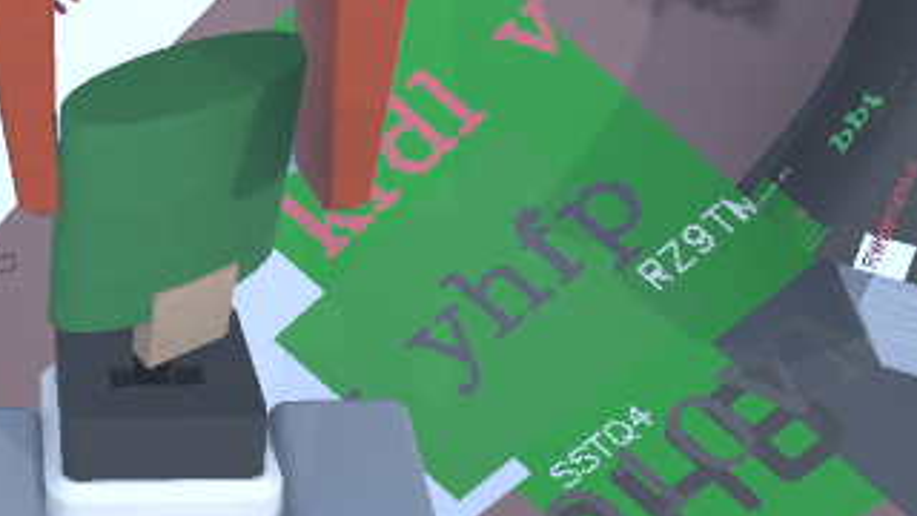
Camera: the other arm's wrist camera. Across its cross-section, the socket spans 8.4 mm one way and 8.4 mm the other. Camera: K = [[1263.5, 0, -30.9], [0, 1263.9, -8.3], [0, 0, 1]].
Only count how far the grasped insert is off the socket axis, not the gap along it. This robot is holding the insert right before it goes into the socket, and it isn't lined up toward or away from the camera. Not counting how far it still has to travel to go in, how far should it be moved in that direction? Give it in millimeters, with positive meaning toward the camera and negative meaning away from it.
-5.8 mm
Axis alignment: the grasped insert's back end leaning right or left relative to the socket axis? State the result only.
Right
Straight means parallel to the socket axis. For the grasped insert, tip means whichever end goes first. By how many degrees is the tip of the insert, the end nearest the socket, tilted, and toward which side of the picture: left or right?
5° to the left
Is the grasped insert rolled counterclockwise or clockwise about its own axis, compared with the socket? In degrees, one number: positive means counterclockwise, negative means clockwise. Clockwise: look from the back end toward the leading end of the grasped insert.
30
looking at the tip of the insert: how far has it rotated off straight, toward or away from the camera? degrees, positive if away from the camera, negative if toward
+13°
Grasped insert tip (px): (159, 322)
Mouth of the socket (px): (153, 357)
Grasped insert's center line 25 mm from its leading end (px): (189, 81)
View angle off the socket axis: 56°
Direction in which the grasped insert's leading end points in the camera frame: [-0.01, 0.86, 0.51]
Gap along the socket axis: 7.4 mm
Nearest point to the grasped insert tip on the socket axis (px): (153, 286)
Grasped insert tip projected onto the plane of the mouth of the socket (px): (158, 396)
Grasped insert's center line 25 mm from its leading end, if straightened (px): (159, 47)
